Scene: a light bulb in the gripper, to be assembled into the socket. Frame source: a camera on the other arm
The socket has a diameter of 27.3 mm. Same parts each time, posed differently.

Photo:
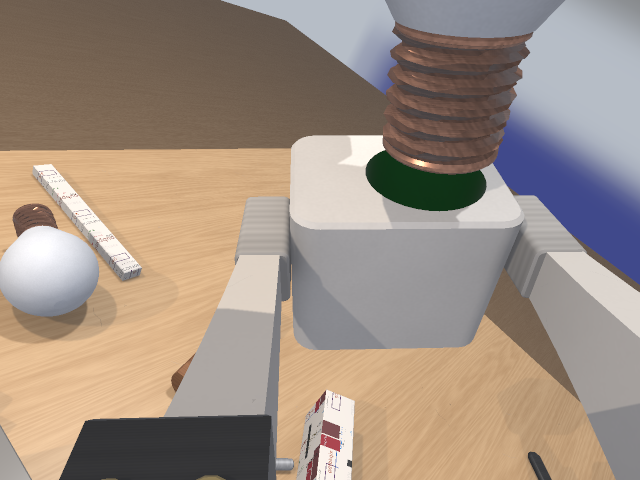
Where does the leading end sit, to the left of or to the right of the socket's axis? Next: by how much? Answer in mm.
2 mm right
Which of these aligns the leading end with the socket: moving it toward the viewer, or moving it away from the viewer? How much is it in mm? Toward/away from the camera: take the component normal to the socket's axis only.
3 mm toward
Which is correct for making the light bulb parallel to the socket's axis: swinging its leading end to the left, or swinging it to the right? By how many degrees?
1 degree left
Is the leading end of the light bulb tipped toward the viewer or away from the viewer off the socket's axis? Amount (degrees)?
2 degrees toward
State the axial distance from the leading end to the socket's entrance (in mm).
6

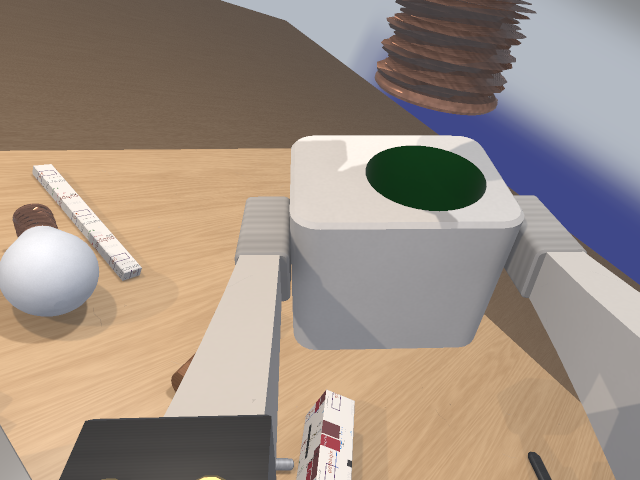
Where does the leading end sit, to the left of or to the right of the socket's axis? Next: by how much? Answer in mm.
2 mm left
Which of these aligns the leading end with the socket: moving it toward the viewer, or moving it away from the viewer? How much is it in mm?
1 mm toward
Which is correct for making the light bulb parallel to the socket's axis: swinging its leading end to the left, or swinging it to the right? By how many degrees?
6 degrees right
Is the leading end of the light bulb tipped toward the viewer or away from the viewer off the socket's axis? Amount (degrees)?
8 degrees toward
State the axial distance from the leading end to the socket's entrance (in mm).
18
